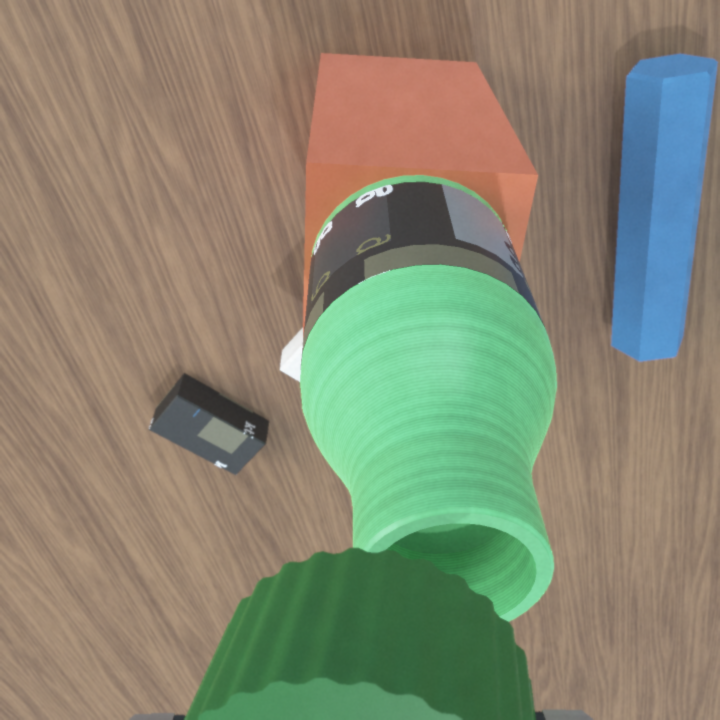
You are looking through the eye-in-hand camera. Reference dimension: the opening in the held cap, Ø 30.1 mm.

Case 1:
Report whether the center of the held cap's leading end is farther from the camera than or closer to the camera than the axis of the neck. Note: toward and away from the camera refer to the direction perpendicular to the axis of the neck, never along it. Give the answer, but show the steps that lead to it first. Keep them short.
Leading end at (372, 682), neck at (453, 579)
Gap along the axis ≈ 20.5 mm
Pushed straight on, it lands at (368, 540)
Its miss has a component of 44.6 px closer to the camera
Scale that way ≈ 4.61 px/mm
Offset = 44.6 / 4.61 = 9.7 mm
Answer: closer
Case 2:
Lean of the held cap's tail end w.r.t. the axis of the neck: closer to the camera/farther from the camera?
closer
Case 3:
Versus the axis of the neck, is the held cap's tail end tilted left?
yes
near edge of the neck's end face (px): (451, 513)
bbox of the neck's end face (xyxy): [357, 513, 550, 635]
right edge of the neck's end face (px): (550, 572)
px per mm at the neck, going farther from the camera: 4.4
